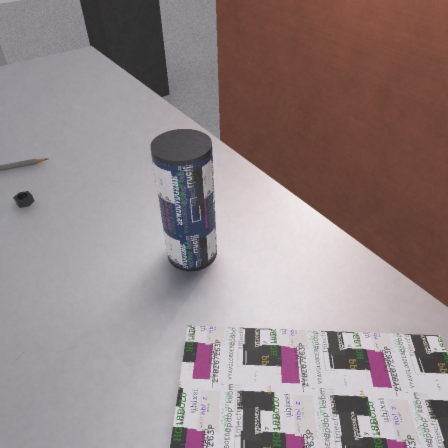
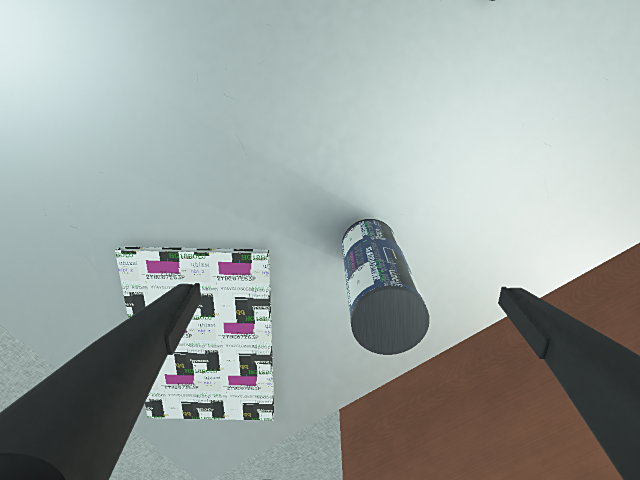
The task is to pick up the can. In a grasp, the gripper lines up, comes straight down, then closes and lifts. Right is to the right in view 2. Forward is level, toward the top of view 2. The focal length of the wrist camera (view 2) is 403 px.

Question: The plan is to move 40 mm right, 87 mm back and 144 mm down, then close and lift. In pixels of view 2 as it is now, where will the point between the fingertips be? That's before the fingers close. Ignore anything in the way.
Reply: (388, 295)

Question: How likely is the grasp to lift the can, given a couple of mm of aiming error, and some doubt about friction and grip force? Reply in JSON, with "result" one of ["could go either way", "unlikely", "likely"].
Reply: {"result": "likely"}

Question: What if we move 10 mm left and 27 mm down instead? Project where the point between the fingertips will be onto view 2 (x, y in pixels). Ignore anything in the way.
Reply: (319, 257)

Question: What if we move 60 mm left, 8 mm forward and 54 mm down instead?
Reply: (205, 213)
